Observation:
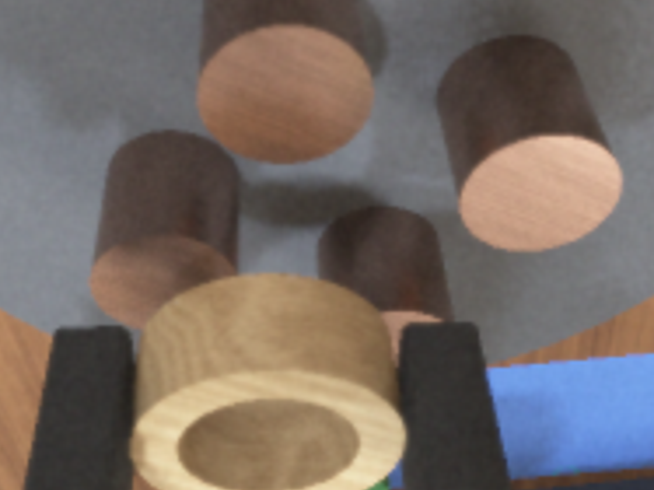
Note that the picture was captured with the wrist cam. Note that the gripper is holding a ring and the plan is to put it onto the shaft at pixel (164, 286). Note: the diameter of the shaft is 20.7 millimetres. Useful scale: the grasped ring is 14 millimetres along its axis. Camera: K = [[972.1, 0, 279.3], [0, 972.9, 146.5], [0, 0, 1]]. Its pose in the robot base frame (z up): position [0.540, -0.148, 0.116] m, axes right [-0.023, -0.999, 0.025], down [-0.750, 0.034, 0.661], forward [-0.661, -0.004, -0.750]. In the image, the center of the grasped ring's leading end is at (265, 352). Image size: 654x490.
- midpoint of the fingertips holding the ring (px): (266, 364)
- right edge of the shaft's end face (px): (238, 288)
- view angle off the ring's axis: 55°
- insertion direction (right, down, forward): [-0.03, -0.66, 0.75]
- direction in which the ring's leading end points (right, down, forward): [-0.04, -0.68, 0.73]
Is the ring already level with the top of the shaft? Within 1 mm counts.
no
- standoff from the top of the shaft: 10.4 mm
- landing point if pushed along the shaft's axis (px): (264, 292)
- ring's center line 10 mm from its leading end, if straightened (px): (266, 418)
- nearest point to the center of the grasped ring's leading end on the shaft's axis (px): (159, 347)
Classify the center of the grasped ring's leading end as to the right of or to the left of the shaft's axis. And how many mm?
13.9 mm right
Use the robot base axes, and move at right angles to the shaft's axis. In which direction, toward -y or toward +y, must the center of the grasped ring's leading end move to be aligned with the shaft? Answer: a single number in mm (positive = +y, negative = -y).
+13.8
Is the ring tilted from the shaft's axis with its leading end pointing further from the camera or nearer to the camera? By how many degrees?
2° nearer
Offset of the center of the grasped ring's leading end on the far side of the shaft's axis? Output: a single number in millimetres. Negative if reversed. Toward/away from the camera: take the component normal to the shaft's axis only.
+0.7
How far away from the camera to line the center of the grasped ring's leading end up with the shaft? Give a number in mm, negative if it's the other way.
-0.7
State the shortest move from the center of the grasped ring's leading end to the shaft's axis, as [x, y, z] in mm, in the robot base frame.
[2.0, 13.8, 0.0]
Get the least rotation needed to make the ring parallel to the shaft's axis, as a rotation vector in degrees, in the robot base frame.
[-1, 2, 0]
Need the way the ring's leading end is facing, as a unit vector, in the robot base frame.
[0.03, 0.02, -1.00]
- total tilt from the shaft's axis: 2°
